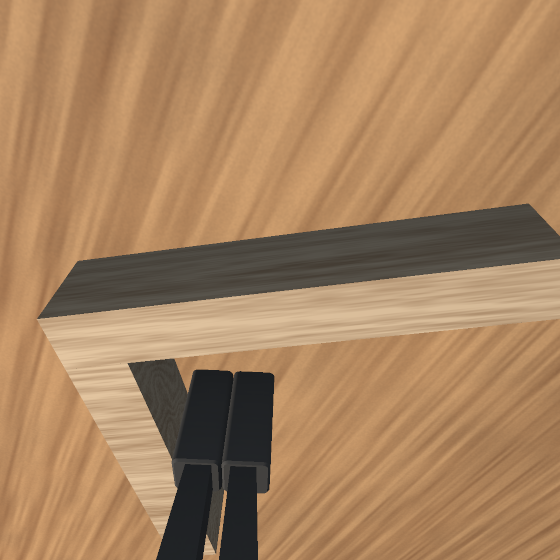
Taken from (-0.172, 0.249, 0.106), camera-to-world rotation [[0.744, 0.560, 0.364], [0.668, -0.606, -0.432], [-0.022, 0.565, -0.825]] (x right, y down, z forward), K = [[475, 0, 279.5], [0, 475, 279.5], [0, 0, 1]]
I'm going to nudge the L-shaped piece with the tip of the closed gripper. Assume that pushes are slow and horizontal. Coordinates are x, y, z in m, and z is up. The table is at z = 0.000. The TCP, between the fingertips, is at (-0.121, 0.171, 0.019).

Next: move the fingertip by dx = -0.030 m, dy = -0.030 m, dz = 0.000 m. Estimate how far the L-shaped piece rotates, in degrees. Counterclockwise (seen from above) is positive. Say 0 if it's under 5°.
0

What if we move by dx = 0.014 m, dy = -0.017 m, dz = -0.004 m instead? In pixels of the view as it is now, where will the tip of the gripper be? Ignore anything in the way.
(235, 429)

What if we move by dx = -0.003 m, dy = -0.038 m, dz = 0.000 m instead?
(145, 446)
